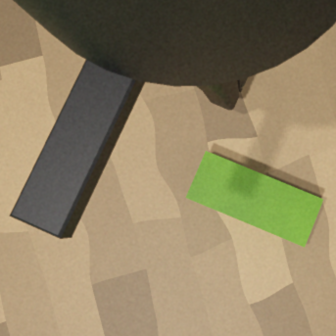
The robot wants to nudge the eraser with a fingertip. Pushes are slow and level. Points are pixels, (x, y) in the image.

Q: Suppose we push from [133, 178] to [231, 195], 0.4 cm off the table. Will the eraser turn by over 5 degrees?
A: No.
